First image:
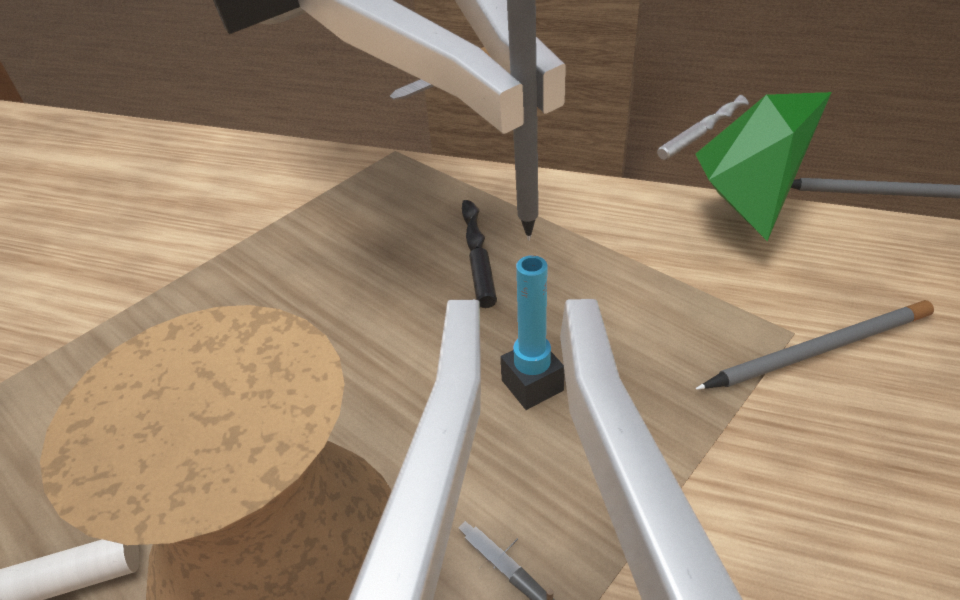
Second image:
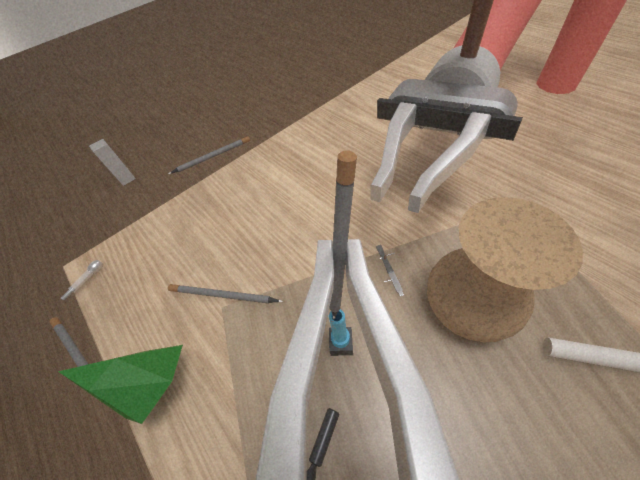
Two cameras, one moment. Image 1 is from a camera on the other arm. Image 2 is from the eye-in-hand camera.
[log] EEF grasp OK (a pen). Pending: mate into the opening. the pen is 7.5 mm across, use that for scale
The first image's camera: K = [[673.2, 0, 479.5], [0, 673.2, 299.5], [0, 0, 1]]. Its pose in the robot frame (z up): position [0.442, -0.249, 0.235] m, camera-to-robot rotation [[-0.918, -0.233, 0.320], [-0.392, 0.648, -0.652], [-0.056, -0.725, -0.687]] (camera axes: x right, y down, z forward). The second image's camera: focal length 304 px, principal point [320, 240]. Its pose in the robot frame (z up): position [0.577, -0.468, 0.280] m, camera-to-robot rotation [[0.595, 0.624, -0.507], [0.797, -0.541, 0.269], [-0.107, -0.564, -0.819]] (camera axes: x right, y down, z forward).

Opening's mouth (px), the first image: [531, 264]
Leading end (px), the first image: [528, 239]
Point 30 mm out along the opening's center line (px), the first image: [531, 198]
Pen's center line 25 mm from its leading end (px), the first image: [527, 191]
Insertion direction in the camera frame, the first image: [0.06, 0.72, 0.69]
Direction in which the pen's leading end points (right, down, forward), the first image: [0.08, 0.59, 0.81]
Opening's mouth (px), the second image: [336, 315]
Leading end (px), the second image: [333, 317]
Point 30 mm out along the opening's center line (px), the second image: [333, 298]
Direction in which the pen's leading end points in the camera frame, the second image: [-0.01, 0.68, 0.73]
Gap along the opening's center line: 8.2 mm
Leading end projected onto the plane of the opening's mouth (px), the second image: [334, 321]
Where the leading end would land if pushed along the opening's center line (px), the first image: [528, 256]

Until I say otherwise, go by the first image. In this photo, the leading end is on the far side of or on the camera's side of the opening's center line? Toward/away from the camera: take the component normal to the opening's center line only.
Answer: Far side

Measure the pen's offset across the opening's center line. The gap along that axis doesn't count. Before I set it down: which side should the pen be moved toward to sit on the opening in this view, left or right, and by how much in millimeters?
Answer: Right, 1.1 millimeters

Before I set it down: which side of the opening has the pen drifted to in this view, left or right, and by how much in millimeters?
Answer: Left, 1.1 millimeters

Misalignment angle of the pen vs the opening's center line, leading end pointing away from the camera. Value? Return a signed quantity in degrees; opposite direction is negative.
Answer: 10

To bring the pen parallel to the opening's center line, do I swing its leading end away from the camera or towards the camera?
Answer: Towards

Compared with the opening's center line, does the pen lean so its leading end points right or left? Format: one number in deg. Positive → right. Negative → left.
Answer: 1
